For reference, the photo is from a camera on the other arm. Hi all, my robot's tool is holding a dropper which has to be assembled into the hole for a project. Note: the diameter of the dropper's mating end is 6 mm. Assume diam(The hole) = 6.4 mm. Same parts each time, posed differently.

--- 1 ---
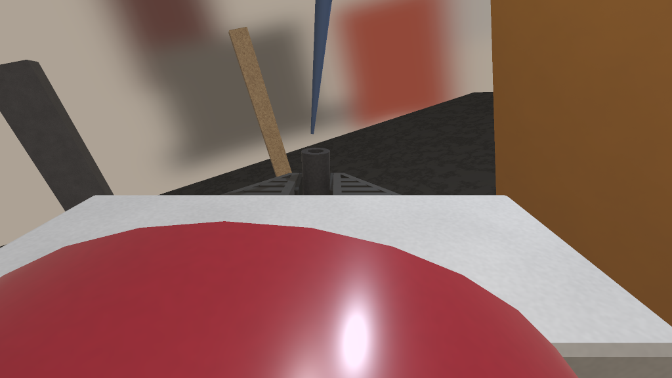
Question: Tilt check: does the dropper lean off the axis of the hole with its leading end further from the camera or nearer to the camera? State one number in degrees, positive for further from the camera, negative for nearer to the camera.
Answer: -10

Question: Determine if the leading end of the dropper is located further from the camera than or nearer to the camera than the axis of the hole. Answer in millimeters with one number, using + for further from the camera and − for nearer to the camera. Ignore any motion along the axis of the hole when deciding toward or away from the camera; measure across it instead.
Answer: -4
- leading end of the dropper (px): (312, 134)
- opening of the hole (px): (315, 151)
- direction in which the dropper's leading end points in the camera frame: [-0.10, 0.98, 0.17]

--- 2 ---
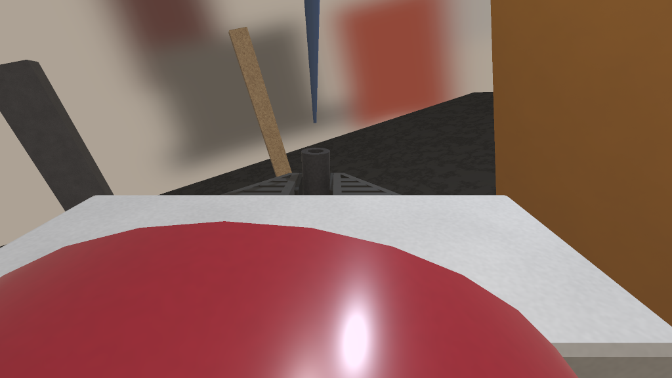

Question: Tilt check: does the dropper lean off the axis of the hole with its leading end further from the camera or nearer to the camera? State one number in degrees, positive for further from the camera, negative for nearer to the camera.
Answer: 0

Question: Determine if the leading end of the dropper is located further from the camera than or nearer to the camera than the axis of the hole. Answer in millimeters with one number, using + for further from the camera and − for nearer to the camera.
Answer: 0
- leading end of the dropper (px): (314, 122)
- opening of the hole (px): (315, 151)
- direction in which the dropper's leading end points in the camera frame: [0.00, 0.93, 0.36]

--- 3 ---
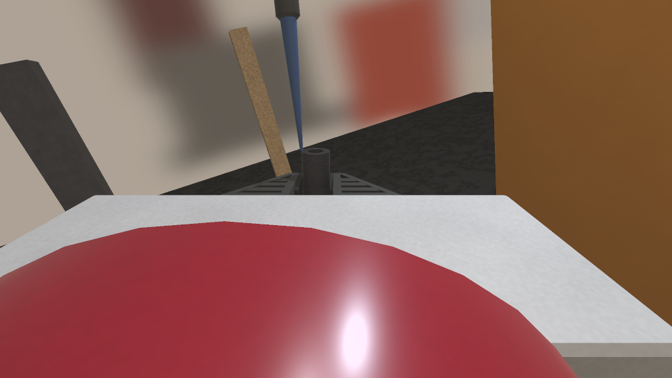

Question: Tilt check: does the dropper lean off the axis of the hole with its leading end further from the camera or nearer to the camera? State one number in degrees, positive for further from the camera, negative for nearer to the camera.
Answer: -7

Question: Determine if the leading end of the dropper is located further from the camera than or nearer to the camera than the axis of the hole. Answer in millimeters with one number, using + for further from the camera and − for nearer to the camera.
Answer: 0
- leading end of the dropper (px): (301, 150)
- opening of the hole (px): (315, 151)
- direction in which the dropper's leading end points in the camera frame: [0.07, 0.97, 0.24]

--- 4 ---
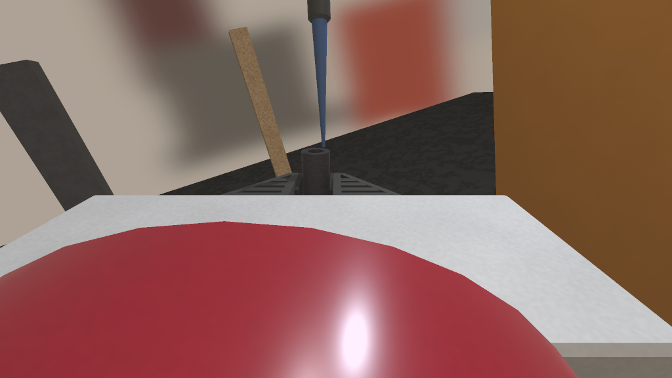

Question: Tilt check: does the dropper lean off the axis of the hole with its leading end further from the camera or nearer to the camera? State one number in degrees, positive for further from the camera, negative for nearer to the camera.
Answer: -15
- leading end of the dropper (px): (323, 147)
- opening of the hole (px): (315, 151)
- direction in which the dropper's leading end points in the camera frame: [0.03, 0.99, 0.11]

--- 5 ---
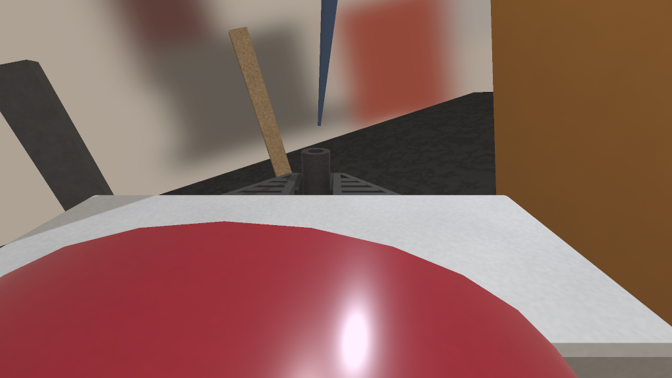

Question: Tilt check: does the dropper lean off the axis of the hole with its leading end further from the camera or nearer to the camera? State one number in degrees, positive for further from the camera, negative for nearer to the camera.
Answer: 4

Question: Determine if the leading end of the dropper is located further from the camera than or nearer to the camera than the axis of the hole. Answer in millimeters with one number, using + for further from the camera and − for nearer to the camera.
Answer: -1
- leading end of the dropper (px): (319, 125)
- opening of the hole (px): (315, 151)
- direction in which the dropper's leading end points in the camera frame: [-0.10, 0.91, 0.41]

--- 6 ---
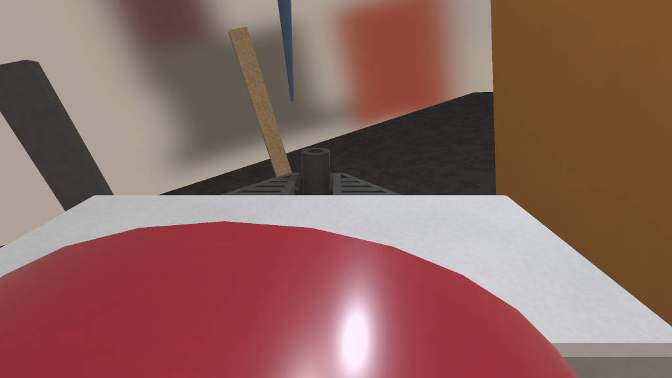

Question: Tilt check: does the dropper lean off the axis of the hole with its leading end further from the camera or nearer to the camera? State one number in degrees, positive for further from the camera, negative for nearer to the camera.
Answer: 6
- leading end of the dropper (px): (292, 100)
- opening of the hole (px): (315, 151)
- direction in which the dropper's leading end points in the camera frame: [0.02, 0.89, 0.45]

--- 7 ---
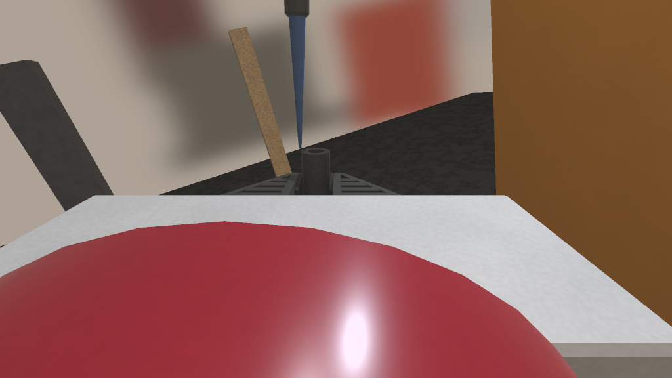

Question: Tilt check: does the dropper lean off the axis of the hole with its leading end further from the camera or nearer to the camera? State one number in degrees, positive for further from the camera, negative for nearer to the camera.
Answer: 0

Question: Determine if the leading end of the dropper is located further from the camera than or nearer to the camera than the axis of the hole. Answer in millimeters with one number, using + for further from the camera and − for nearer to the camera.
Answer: 5
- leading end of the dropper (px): (300, 148)
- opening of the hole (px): (315, 151)
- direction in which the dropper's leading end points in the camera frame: [-0.02, 0.93, 0.36]

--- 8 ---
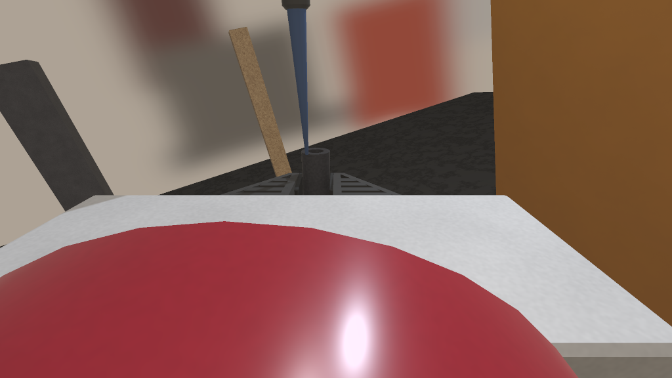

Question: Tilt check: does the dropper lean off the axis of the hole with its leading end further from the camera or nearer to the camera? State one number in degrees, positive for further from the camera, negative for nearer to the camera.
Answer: 5

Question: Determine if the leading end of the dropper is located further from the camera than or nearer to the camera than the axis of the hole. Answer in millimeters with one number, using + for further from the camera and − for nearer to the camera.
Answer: -6
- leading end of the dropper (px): (306, 154)
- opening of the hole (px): (315, 151)
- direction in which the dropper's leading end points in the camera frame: [0.03, 0.90, 0.43]
